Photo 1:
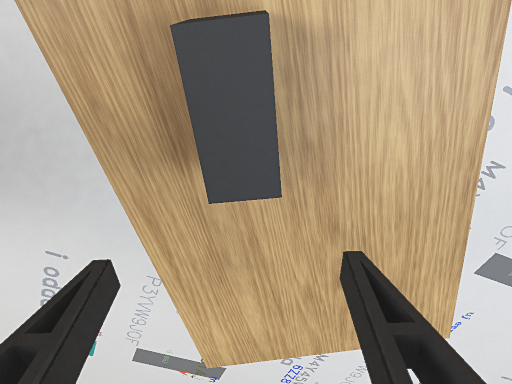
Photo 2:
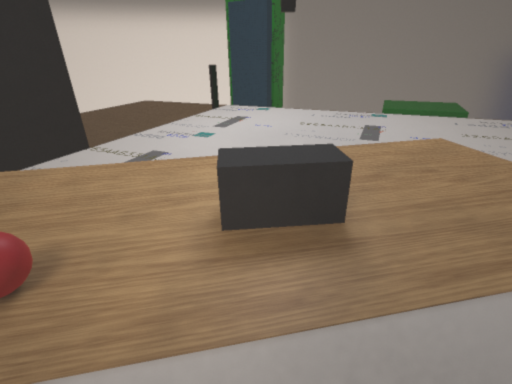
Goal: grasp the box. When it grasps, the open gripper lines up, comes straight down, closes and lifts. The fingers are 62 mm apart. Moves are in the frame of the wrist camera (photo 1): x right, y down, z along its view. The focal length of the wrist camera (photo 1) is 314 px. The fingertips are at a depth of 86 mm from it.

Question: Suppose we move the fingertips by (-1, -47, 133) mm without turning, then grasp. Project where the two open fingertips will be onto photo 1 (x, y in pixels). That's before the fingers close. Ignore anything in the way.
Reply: (199, 157) and (288, 153)

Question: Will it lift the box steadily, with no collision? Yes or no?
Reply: Yes

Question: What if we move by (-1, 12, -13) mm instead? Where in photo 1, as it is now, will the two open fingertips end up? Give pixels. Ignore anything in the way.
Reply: (90, 336) and (353, 328)

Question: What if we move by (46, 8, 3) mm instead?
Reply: (282, 298) and (501, 291)

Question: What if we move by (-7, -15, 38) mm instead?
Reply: (141, 211) and (298, 205)

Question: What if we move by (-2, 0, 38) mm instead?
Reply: (153, 248) and (309, 243)
